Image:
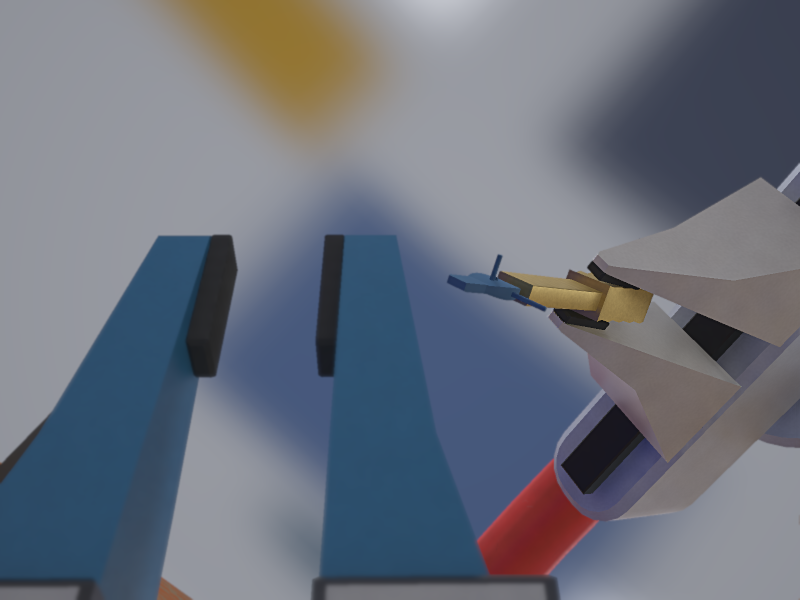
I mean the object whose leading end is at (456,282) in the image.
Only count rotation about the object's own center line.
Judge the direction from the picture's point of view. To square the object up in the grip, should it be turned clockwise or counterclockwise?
Clockwise

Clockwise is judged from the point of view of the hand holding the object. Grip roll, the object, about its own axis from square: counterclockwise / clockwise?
Clockwise

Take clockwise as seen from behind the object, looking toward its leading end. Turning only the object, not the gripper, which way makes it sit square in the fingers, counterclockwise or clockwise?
Counterclockwise

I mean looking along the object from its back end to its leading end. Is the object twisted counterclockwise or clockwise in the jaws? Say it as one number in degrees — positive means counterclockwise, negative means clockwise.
-20
